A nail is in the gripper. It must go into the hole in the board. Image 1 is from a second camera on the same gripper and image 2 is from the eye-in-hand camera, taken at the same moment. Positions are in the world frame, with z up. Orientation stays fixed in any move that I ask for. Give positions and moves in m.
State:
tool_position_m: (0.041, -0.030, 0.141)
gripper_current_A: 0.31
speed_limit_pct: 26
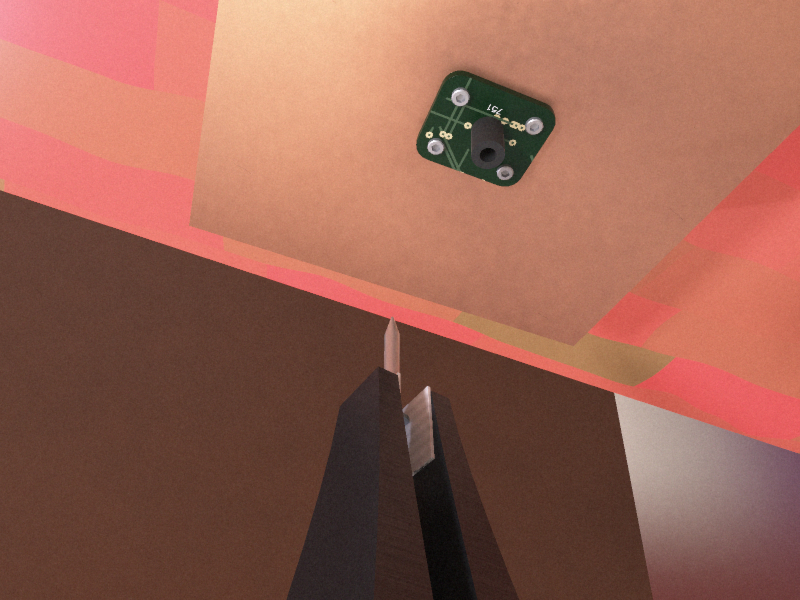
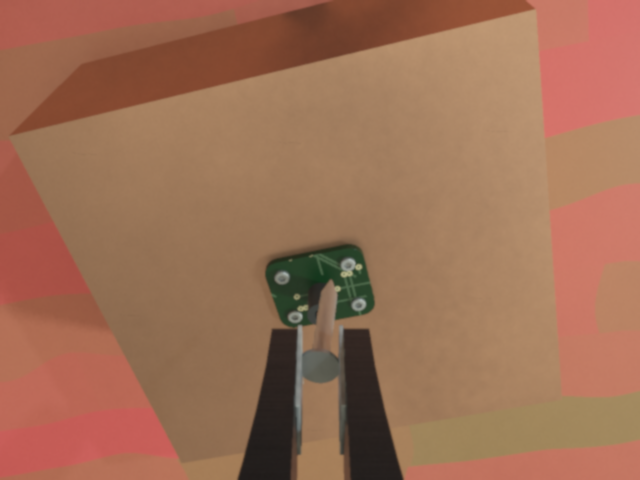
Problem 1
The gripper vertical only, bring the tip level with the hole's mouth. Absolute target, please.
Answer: (0.041, -0.030, 0.108)

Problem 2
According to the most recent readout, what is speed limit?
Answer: 26%
